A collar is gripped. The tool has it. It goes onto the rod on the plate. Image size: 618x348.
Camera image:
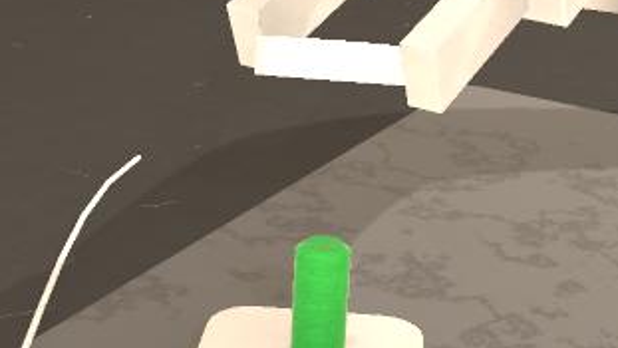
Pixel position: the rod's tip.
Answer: [323, 244]

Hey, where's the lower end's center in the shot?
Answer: [337, 80]

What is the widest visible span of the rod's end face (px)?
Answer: 41 px

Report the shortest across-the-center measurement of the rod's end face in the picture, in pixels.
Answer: 17 px

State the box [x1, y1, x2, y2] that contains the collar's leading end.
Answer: [254, 74, 419, 86]

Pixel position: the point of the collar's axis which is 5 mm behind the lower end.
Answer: [339, 60]

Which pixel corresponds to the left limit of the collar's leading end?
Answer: [254, 74]

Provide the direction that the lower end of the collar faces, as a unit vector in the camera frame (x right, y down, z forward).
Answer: [-0.07, 0.99, 0.08]

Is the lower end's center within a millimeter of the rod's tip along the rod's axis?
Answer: No

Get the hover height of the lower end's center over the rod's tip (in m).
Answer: 0.045 m

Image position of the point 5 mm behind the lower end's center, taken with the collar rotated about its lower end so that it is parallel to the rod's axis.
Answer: [338, 61]

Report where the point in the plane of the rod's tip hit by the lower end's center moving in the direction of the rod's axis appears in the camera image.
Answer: [328, 242]

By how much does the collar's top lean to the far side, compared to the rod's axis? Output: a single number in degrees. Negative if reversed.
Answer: 16

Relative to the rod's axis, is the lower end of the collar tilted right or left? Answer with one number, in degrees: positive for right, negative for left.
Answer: 0

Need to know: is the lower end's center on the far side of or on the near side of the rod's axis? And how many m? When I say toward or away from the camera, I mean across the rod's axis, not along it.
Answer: Far side, 0.001 m
